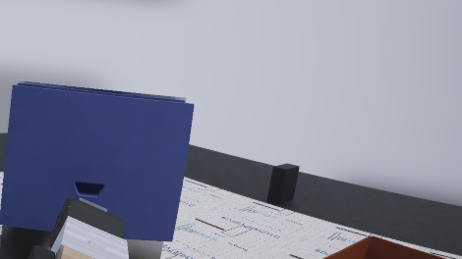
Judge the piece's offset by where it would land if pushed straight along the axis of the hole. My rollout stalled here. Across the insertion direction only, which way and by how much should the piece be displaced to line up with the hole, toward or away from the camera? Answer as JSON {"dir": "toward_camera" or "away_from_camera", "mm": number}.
{"dir": "toward_camera", "mm": 6.4}

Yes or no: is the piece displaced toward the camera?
No

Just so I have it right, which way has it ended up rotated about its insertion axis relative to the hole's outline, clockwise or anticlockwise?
Clockwise

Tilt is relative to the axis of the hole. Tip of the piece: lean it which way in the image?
Left

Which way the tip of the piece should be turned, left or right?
It should be turned to the left.

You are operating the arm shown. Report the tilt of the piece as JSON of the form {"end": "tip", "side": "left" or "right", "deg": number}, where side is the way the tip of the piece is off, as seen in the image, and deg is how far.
{"end": "tip", "side": "right", "deg": 3.2}
